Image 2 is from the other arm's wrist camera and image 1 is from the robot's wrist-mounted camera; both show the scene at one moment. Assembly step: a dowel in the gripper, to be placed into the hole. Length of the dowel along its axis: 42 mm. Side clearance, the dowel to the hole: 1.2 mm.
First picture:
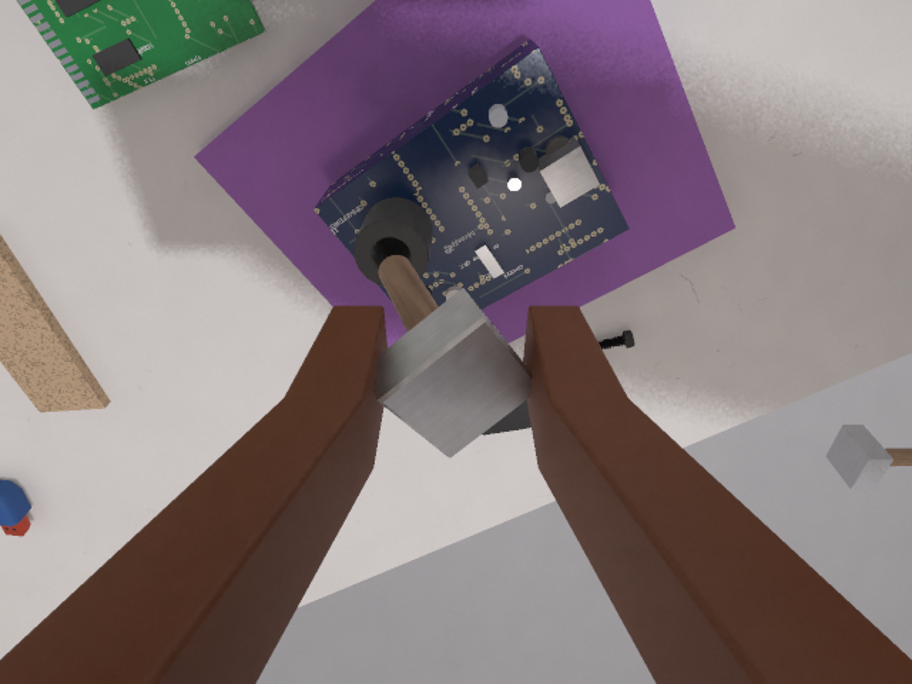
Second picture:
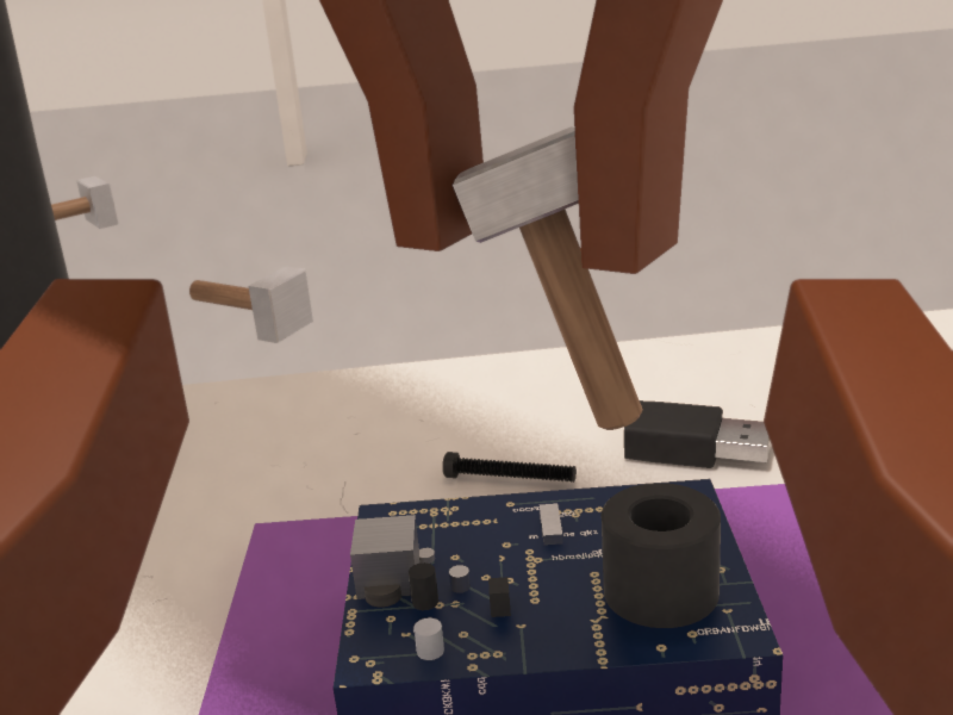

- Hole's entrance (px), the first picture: (391, 255)
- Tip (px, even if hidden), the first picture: (394, 268)
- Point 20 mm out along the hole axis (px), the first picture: (378, 297)
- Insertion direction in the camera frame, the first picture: [0.03, -0.58, 0.82]
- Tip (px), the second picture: (621, 421)
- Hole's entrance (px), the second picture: (660, 512)
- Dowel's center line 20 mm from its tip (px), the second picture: (572, 295)
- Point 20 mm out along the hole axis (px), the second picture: (659, 398)
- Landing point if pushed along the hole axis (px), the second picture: (624, 526)
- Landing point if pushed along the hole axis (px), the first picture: (403, 233)

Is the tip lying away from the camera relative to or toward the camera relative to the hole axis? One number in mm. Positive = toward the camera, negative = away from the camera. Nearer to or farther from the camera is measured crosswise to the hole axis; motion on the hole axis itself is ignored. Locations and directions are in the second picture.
+3.8

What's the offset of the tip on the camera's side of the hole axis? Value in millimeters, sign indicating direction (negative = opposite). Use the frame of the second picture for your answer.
+3.8

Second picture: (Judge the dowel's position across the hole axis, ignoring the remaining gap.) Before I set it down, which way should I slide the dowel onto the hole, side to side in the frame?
Right

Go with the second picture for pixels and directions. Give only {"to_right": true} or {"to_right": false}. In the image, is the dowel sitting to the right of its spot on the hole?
{"to_right": false}

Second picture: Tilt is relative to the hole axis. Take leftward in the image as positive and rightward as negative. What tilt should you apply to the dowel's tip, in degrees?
19°

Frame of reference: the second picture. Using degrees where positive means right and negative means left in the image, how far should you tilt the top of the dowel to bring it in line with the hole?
19°

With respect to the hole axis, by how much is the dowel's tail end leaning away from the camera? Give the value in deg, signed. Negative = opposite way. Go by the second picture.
+10
